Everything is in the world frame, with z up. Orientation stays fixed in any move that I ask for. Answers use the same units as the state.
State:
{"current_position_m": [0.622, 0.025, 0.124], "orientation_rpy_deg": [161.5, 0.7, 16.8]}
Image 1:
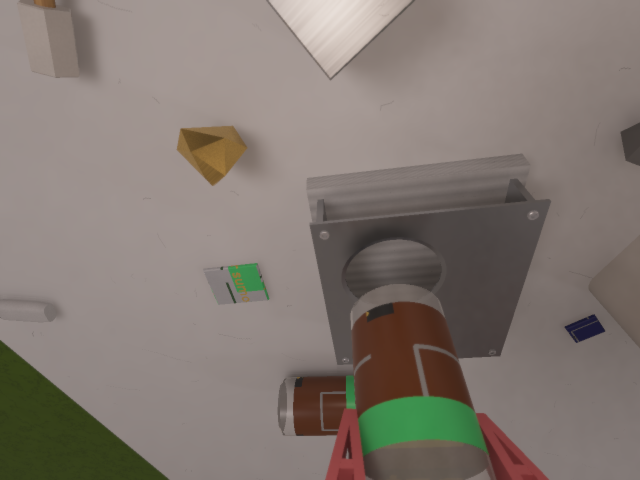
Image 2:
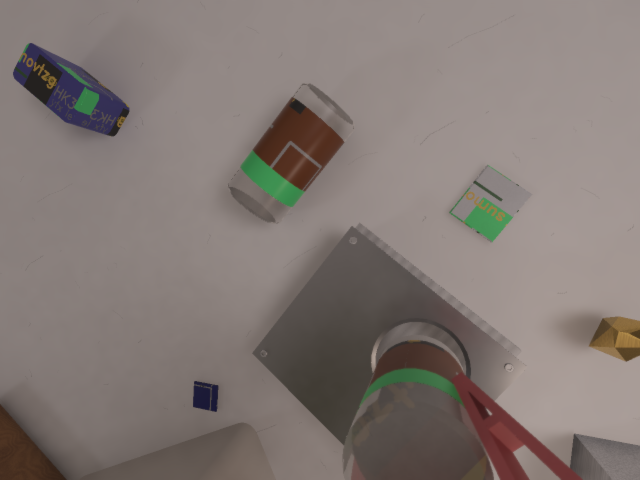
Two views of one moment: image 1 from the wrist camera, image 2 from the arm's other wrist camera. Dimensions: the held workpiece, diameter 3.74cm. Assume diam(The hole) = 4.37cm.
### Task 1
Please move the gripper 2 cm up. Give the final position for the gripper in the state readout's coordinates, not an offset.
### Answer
[0.622, 0.025, 0.144]
